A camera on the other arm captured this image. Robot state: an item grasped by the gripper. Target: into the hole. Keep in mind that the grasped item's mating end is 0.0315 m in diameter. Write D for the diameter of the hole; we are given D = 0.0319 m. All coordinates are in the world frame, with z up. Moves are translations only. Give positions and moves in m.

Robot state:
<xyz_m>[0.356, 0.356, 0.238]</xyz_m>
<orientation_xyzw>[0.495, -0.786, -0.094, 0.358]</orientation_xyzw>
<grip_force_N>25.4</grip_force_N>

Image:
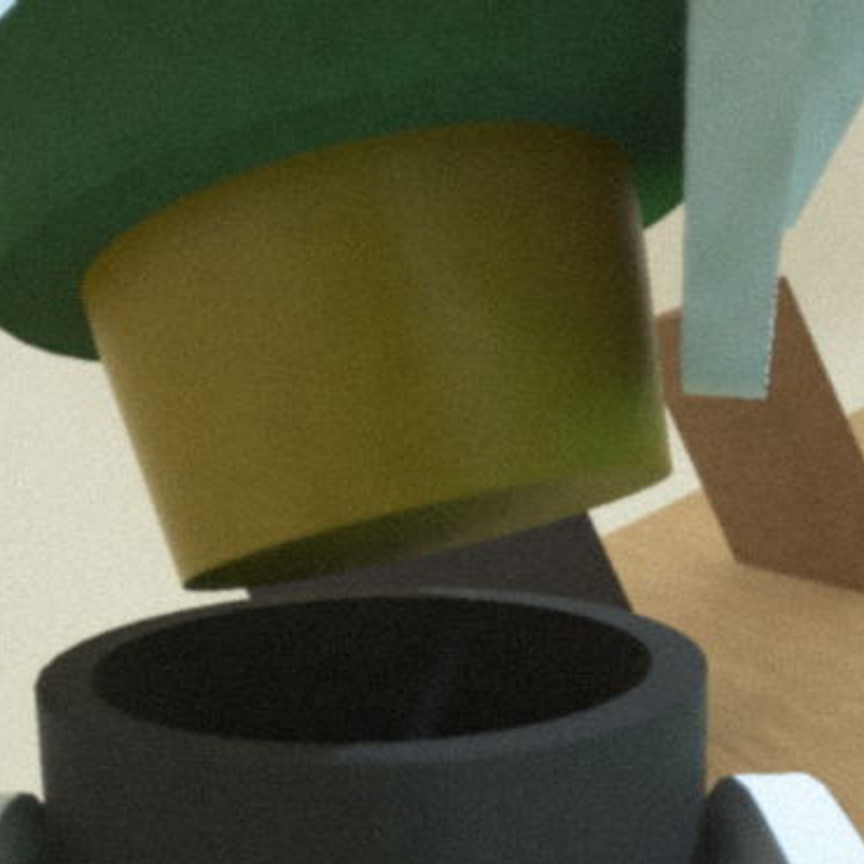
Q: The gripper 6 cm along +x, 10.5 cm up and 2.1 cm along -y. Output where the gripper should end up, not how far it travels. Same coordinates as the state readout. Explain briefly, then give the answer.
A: Now at [0.356, 0.356, 0.238]
Move by [0.060, -0.021, 0.105]
x: 0.356 + 0.060 = 0.416
y: 0.356 - 0.021 = 0.335
z: 0.238 + 0.105 = 0.343
So: [0.416, 0.335, 0.343]
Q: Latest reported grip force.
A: 25.4 N
